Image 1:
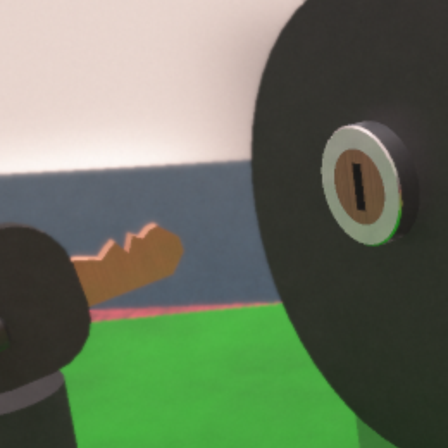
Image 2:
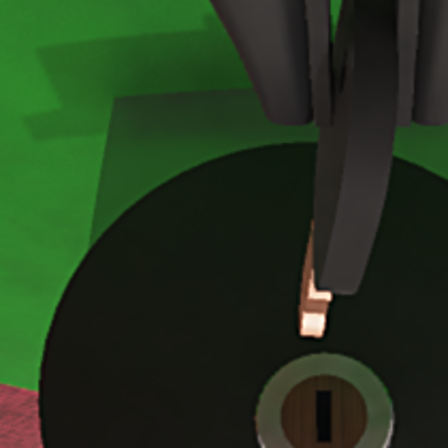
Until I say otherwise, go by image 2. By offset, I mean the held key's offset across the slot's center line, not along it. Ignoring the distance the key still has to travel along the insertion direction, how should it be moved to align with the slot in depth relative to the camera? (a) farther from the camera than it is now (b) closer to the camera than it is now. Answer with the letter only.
b
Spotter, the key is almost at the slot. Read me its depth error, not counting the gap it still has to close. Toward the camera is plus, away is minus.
-1 mm
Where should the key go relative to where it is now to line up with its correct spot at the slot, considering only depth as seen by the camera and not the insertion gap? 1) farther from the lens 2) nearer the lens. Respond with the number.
2
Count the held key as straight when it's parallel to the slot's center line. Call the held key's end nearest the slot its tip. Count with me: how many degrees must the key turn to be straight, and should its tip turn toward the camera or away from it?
6 degrees, away from the camera.
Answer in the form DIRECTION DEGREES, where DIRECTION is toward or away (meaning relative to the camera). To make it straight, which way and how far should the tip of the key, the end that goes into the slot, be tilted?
away 6
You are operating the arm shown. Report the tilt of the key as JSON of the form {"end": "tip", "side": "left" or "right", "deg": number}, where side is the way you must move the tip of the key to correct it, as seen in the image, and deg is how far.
{"end": "tip", "side": "right", "deg": 11}
